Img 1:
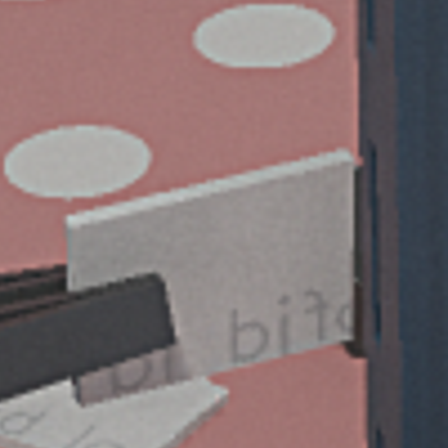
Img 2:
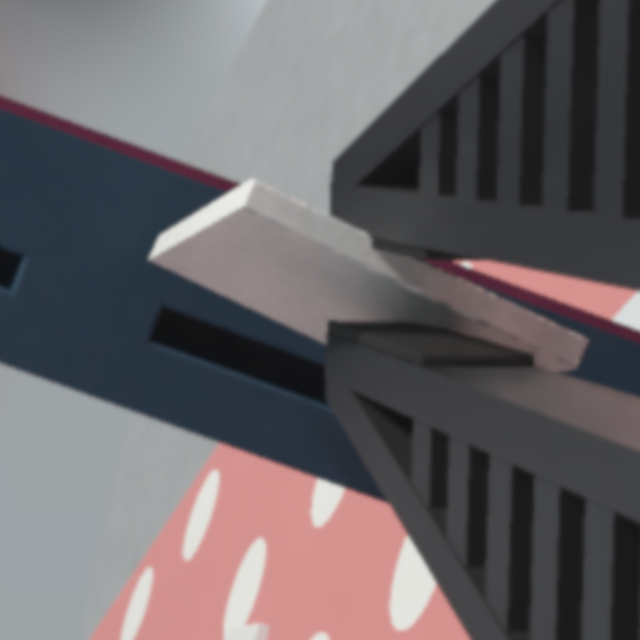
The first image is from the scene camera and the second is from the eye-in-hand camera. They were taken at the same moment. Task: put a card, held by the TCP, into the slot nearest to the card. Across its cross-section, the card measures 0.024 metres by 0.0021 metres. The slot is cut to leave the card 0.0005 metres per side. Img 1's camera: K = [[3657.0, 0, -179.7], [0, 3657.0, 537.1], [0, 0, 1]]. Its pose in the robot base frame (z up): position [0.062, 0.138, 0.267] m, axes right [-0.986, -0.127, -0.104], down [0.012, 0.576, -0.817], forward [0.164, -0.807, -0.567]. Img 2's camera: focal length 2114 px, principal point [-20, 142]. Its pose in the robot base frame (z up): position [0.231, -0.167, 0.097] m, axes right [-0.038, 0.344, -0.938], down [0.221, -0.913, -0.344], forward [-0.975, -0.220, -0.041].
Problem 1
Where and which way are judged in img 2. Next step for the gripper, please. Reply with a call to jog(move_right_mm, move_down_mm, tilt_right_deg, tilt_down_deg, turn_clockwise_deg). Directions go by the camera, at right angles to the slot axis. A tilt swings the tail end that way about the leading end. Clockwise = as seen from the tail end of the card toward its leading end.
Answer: jog(1.5, 5.4, -4, 10, -5)
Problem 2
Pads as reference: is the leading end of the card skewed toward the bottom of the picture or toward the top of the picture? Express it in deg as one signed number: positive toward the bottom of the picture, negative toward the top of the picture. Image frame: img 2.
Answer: 10
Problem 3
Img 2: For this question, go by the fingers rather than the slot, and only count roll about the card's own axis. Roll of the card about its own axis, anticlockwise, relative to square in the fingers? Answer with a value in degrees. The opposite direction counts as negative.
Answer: -25
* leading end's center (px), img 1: [350, 245]
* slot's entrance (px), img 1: [375, 246]
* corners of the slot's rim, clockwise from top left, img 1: [369, 140], [375, 153], [379, 349], [374, 335]
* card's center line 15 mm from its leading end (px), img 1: [220, 277]
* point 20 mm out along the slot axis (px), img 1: [195, 271]
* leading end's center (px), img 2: [290, 313]
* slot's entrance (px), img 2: [300, 376]
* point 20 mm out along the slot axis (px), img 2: [354, 411]
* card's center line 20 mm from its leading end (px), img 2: [362, 290]
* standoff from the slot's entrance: 4 mm
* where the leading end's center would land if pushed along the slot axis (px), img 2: [282, 309]
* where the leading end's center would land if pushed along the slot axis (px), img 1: [383, 240]
